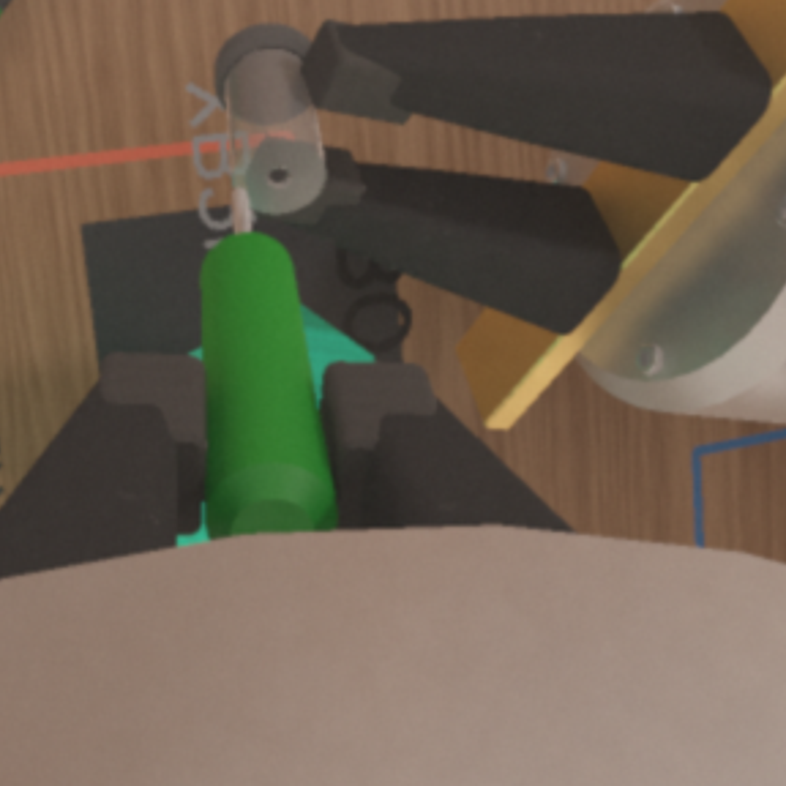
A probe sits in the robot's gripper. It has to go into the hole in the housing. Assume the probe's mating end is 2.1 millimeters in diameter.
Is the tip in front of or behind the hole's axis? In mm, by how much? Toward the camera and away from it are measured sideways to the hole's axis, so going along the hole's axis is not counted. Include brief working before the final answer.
Tip at [238, 187], hole at [278, 177]
Gap along the axis ≈ 2.8 mm
Pushed straight in, it lands at [237, 174]
Its miss has a component of 8.0 px toward the viewer
Scale that way ≈ 5.74 px/mm
Offset = 8.0 / 5.74 = 1.4 mm
Final answer: in front, 1.4 mm
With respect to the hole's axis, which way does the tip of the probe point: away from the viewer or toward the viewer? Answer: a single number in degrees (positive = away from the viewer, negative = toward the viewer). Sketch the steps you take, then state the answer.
If it were straight, the probe would be seen about 40° from end-on
It's seen about 19° from end-on
Its tail end leans 40 - 19 = 21° toward the viewer, so its tip points away from the viewer
Final answer: 21
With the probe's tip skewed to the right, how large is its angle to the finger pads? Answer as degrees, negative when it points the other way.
0
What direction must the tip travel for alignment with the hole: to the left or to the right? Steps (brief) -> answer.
Tip at [238, 187], hole at [278, 177]
Gap along the axis ≈ 2.8 mm
Pushed straight in, it lands at [237, 174]
Its miss has a component of 40.9 px to the left
Scale that way ≈ 7.35 px/mm
Offset = 40.9 / 7.35 = 5.6 mm
Final answer: right
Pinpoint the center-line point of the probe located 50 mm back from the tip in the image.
[254, 350]
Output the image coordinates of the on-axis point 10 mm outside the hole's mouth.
[284, 226]
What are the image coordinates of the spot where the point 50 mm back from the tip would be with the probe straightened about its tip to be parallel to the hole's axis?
[262, 485]
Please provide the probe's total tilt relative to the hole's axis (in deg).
21°
